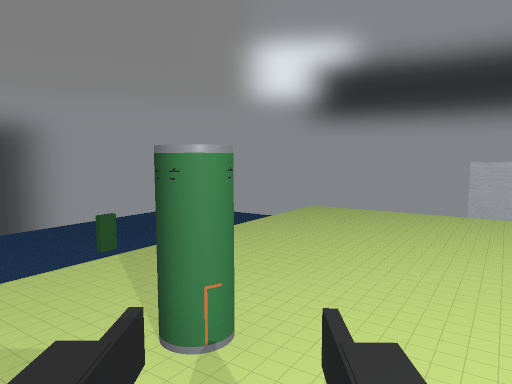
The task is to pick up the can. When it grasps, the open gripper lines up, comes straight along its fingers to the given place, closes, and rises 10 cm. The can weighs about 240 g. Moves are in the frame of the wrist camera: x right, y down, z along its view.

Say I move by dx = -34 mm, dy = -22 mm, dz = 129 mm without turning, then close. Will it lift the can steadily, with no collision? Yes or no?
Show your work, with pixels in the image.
Open fingertips: (151, 229) and (237, 229)
Their height above the table: 77 mm
Way in: clear.
The fingers overlap it by 23 mm from their tips.
Width at the pads: 51 mm
Once gripped, the pads press on it about 15° from head-on.
Weight: about 240 g
Center of mass: (195, 242)
The pads can hold that.
Answer: Yes

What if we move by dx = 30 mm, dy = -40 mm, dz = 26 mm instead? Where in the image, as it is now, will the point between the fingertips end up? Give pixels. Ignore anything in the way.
(311, 210)

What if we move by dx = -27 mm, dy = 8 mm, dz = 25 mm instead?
(169, 330)

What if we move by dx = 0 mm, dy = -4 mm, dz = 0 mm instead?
(233, 321)

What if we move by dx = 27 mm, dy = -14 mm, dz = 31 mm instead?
(302, 273)
